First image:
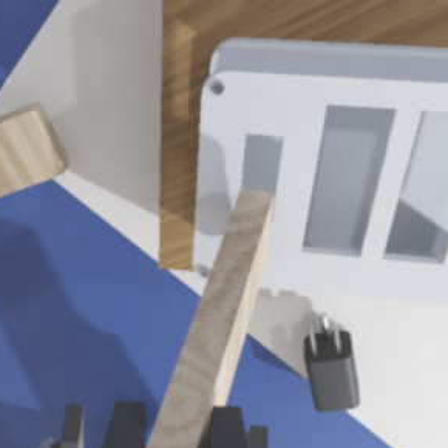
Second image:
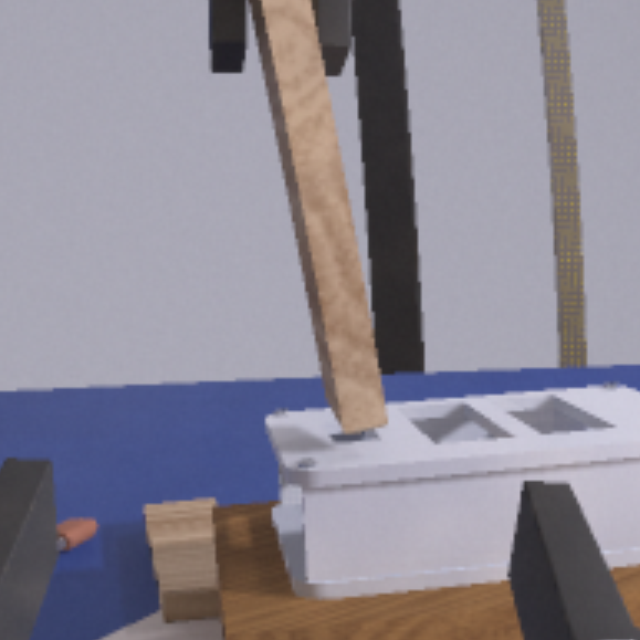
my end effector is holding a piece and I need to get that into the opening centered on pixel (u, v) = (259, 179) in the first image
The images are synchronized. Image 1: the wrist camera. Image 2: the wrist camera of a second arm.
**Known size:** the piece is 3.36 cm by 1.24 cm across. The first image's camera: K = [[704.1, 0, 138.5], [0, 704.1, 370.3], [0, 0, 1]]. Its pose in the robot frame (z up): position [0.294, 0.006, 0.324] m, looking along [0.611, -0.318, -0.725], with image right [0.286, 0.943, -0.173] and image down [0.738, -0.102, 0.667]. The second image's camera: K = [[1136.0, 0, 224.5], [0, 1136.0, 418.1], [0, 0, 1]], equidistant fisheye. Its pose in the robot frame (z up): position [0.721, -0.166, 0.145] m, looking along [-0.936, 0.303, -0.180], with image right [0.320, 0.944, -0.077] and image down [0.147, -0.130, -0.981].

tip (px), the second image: (356, 414)
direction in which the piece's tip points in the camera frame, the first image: [0.29, -0.72, 0.62]
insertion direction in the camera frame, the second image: [0.08, 0.98, 0.18]
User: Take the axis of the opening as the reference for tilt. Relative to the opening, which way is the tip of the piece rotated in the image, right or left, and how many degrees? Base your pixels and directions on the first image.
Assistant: Right, 7 degrees
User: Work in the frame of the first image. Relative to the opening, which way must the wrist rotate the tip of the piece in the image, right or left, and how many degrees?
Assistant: Left, 7 degrees
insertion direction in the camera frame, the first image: [0.17, -0.67, 0.72]
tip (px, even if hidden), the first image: (254, 226)
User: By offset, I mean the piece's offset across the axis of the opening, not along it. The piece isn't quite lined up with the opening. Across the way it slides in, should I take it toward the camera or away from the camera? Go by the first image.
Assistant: toward
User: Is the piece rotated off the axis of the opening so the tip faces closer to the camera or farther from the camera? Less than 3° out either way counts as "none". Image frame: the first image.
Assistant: closer
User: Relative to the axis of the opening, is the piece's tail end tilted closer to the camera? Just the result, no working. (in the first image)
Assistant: no
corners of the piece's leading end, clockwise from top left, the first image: (244, 189), (271, 193), (263, 260), (238, 256)
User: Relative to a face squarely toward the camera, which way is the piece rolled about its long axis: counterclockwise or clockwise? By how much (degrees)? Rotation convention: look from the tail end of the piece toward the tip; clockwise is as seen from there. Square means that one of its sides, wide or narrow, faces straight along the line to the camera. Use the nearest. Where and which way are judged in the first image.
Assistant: counterclockwise, 10°
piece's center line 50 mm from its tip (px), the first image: (225, 315)
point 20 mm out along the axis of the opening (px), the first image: (256, 206)
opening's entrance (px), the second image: (349, 429)
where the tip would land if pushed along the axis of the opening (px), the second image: (357, 440)
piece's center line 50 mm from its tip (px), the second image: (325, 244)
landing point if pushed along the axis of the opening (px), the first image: (255, 216)
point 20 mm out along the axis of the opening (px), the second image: (345, 364)
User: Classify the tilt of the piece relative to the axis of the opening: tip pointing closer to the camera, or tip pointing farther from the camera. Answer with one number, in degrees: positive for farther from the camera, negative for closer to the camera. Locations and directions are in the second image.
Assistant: 7
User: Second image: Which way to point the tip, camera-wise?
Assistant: Toward the camera.
